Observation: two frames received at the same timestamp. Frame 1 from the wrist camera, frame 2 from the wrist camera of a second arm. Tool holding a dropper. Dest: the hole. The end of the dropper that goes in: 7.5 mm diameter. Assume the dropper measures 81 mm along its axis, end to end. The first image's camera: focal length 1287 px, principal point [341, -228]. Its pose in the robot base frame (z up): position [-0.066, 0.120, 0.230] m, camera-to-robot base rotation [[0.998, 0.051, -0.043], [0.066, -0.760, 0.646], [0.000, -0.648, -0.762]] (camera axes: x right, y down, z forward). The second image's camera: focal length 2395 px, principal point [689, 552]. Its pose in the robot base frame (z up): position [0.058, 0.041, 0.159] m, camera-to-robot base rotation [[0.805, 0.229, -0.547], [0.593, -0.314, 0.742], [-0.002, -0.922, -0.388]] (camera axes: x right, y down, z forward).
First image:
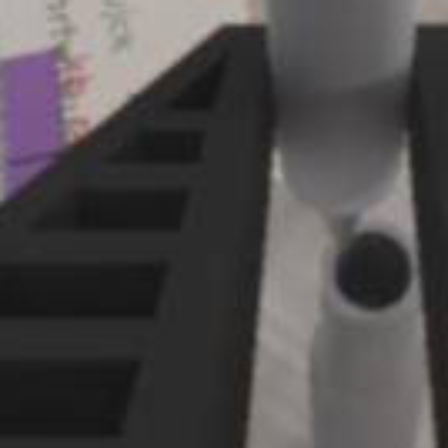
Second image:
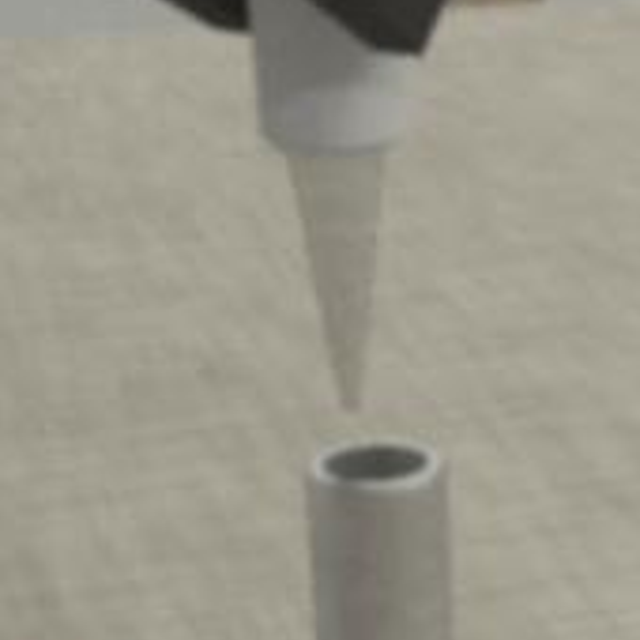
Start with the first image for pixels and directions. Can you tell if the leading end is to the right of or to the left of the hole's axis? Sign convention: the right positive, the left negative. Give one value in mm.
-3.4

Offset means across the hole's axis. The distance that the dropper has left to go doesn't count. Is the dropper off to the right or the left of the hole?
It's off to the left.

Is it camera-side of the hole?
No.

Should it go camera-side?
Yes.
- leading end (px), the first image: [341, 245]
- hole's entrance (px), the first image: [372, 270]
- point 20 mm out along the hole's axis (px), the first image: [376, 194]
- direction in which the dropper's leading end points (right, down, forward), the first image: [0.00, 0.65, 0.76]
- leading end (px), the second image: [351, 408]
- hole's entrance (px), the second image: [375, 463]
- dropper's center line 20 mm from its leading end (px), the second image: [336, 158]
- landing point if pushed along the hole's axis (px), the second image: [353, 450]
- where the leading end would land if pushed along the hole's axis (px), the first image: [341, 257]
